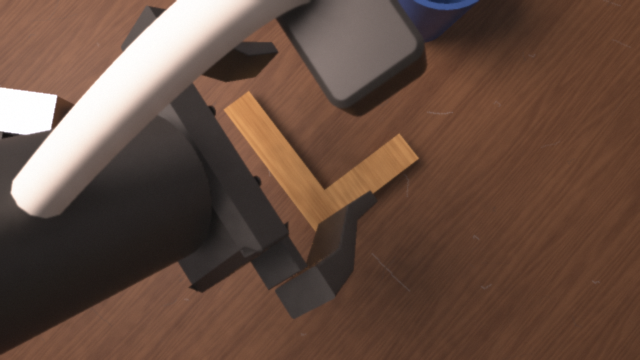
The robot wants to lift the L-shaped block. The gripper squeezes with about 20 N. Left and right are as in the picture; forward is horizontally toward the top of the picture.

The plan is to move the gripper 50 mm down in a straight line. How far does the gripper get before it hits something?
All the way
